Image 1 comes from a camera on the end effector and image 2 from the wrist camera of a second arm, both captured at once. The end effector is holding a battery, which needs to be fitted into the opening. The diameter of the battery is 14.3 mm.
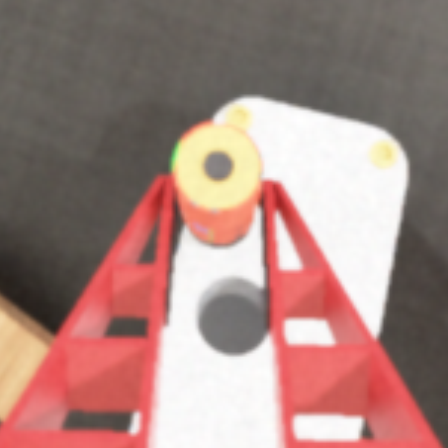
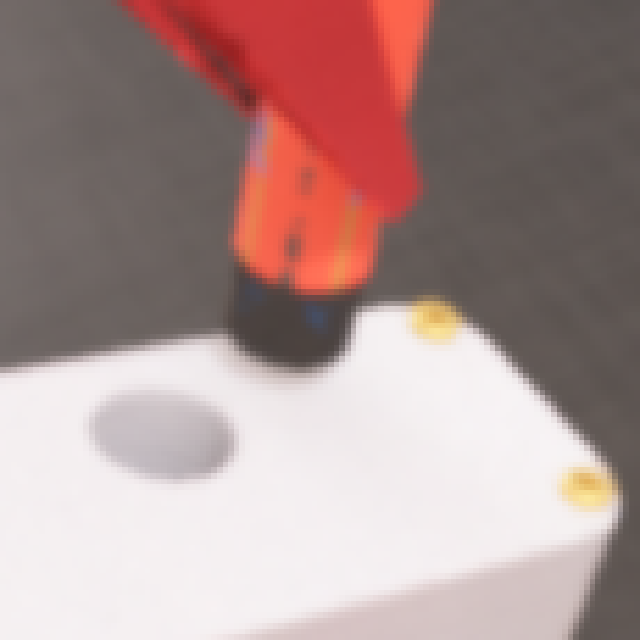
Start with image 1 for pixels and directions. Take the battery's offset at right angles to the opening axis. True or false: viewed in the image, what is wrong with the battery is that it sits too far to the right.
False
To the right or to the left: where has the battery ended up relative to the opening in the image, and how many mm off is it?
To the left, 2.5 mm
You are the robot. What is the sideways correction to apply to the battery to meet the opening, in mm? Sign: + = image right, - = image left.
+2.5 mm
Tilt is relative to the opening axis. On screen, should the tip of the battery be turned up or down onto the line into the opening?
down
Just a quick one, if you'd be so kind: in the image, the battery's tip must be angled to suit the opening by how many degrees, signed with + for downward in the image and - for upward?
+2°
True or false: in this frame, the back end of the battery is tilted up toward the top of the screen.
False
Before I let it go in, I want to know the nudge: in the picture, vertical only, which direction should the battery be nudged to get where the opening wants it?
Down
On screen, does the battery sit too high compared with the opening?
Yes
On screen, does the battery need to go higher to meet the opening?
No
